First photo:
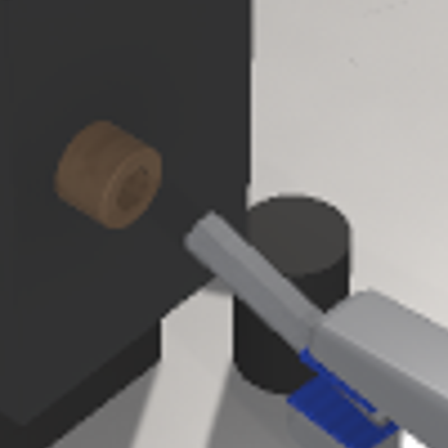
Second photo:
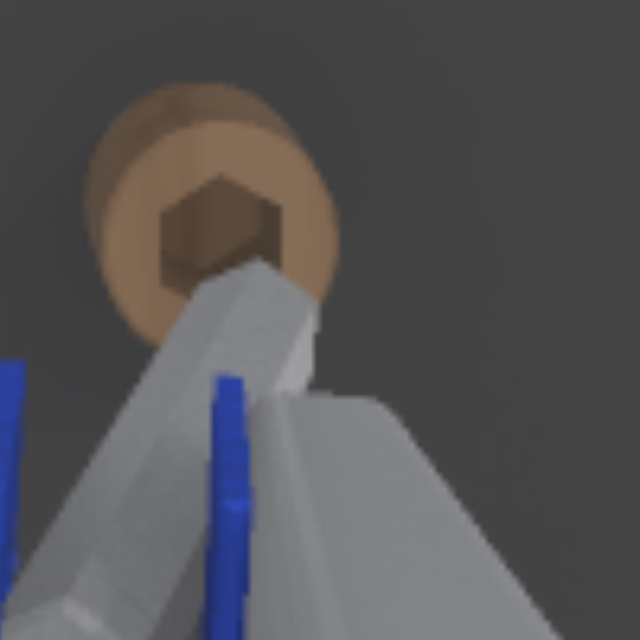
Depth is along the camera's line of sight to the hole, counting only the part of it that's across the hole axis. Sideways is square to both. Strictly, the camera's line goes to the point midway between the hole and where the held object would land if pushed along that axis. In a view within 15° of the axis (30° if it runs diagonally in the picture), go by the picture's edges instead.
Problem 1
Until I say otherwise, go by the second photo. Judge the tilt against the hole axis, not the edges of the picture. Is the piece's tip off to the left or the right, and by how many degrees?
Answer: The right, 19°
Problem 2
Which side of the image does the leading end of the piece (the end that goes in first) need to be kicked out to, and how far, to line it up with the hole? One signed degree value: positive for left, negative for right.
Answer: 19°
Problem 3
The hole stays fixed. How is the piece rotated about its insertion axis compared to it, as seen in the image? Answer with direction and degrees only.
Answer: clockwise 5 degrees
